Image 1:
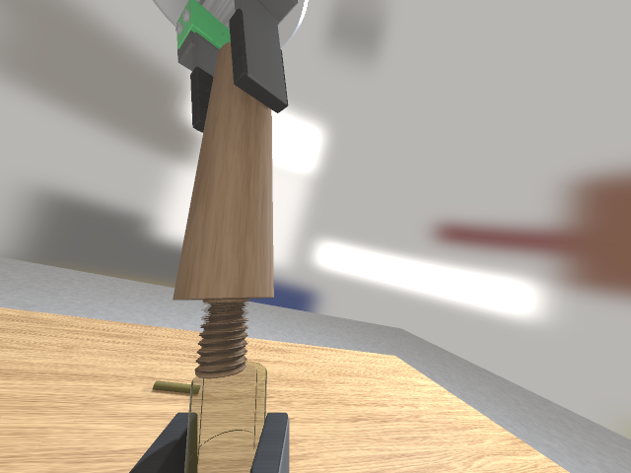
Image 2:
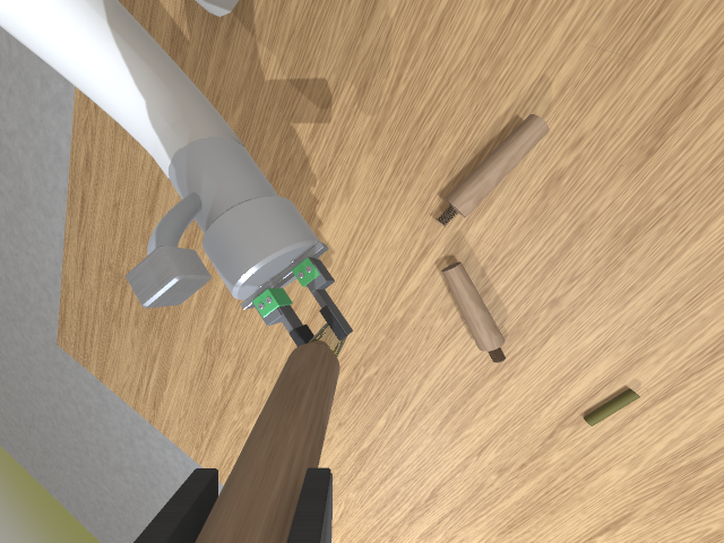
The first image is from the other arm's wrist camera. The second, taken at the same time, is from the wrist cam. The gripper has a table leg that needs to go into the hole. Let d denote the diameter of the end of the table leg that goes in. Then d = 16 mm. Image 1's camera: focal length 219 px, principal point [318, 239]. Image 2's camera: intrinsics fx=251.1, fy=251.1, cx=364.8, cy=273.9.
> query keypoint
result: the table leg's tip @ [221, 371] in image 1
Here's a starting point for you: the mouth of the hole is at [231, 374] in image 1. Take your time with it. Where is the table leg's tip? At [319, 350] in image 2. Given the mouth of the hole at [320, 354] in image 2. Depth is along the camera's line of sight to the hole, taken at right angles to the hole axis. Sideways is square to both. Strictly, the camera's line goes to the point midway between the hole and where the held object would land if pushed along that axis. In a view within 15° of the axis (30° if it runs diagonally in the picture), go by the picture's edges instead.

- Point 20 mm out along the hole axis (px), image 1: [234, 313]
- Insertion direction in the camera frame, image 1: [0.00, 0.99, -0.14]
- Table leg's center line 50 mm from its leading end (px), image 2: [302, 396]
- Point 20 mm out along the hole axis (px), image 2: [311, 366]
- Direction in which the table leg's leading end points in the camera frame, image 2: [-0.01, -0.17, 0.99]
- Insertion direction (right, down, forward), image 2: [0.09, -0.08, 0.99]
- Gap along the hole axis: 2 mm
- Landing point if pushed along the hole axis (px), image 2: [320, 349]
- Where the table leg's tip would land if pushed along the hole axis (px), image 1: [221, 378]
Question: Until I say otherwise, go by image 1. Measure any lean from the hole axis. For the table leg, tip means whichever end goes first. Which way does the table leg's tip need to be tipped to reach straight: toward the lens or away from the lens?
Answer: Away from the lens, by 8°.
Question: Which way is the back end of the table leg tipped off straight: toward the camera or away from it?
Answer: The back end is tipped away from the camera.
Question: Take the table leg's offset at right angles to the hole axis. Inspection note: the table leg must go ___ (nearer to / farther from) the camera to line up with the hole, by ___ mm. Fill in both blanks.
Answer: Farther from, 2 mm
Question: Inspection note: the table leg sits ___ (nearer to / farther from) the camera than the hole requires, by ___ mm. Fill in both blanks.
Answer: Nearer to, 2 mm
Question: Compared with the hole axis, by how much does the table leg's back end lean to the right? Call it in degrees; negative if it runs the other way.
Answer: 1
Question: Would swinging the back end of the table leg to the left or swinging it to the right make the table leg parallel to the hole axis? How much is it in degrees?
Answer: Left, 1 deg
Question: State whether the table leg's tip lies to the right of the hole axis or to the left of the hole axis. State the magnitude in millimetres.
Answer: Left, 3 mm
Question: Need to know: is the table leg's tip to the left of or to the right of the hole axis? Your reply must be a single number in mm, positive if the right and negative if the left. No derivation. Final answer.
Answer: -3
